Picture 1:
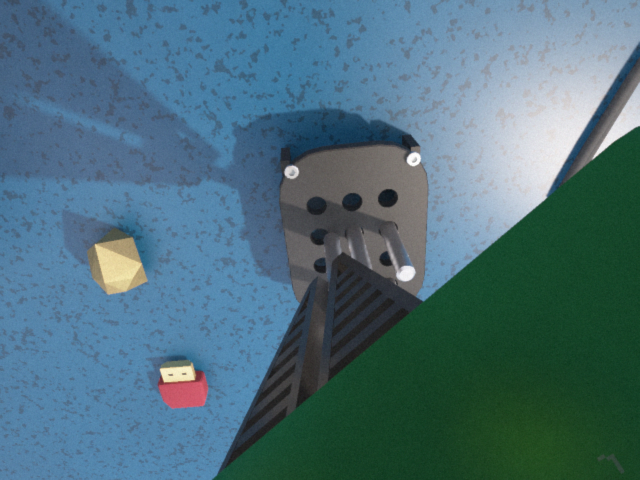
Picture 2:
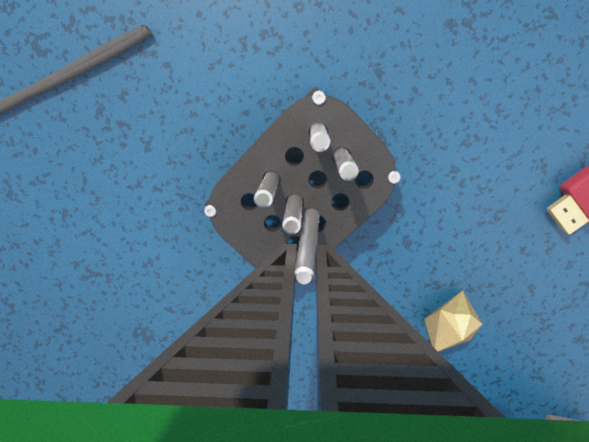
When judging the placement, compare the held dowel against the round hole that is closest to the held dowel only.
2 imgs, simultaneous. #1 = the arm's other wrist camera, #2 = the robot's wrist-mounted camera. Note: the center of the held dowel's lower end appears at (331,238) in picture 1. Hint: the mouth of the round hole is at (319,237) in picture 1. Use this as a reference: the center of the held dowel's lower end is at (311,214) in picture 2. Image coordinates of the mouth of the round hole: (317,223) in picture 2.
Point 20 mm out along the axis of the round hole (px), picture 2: (318,243)

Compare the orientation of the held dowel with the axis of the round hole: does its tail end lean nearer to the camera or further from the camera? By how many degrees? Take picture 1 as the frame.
Nearer, 5 degrees
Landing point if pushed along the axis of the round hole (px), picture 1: (331,238)

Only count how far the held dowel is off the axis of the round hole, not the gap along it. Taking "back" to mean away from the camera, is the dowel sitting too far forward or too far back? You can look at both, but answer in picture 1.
too far back

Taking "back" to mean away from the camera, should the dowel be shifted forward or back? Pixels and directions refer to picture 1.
forward

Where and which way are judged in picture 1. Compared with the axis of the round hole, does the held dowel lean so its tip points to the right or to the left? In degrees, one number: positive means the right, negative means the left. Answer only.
1
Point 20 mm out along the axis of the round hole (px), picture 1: (323,269)
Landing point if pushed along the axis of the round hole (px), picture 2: (311,214)
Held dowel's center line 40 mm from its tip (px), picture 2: (305,266)

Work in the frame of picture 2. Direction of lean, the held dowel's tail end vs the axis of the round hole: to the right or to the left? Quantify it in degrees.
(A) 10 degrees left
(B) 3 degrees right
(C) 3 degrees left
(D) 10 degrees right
C

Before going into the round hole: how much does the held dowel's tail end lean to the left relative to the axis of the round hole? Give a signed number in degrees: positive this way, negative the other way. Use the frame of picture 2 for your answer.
3
